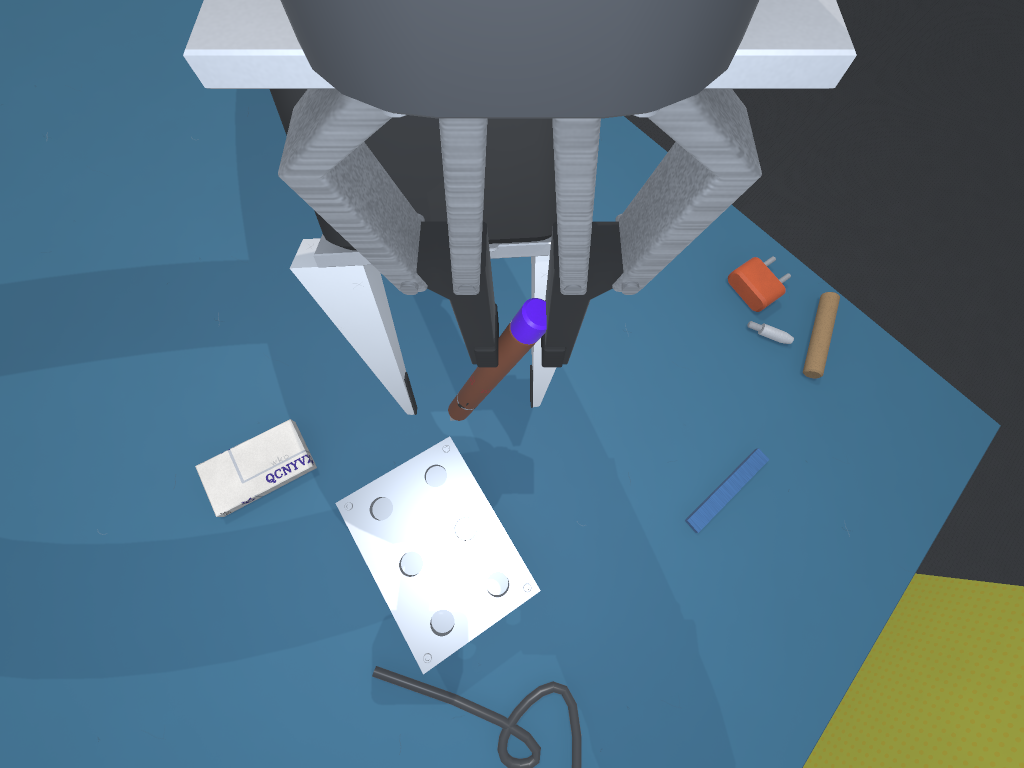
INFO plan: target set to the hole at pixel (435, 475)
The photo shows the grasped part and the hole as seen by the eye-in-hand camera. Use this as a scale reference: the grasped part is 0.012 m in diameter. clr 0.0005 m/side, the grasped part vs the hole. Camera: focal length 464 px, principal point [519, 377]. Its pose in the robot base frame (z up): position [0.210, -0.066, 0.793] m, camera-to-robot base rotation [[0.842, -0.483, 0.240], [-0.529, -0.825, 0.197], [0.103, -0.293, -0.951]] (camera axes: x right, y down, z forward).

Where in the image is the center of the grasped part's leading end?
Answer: [451, 419]
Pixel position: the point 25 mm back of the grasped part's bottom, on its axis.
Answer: [460, 407]
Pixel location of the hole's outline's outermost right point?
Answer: [447, 475]
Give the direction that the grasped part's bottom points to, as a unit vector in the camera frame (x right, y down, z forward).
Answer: [-0.34, 0.34, 0.88]
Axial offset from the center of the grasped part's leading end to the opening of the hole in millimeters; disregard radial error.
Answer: Unclear when looking along the axis: probably 0 to 20 mm. A look from the side would help.
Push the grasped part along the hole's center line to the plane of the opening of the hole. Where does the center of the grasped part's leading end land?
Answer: [451, 421]
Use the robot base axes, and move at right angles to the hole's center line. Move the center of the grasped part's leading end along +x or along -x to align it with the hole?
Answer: -x
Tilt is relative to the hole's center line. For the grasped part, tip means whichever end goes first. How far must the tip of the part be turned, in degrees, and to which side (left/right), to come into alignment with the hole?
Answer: 14.2 degrees, right
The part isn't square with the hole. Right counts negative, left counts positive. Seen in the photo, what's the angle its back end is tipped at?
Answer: -14.2°
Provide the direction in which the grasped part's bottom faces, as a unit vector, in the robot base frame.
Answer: [-0.24, 0.08, -0.97]
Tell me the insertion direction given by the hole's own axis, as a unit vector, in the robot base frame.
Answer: [0.00, 0.00, -1.00]
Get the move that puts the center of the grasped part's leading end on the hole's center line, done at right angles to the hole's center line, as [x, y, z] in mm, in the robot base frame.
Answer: [-23.6, -23.3, 0.0]
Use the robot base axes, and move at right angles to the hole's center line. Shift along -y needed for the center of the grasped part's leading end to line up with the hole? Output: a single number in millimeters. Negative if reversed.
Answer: +23.3
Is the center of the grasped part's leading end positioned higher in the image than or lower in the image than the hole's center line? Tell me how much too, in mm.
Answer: Higher, 32.3 mm
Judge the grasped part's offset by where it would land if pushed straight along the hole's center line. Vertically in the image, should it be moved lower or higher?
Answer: Lower
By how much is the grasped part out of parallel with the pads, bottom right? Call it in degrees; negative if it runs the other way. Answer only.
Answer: -20.1
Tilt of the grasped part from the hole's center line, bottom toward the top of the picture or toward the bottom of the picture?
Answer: Down
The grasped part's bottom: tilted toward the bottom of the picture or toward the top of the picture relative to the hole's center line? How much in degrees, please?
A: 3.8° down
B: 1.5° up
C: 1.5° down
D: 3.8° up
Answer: A
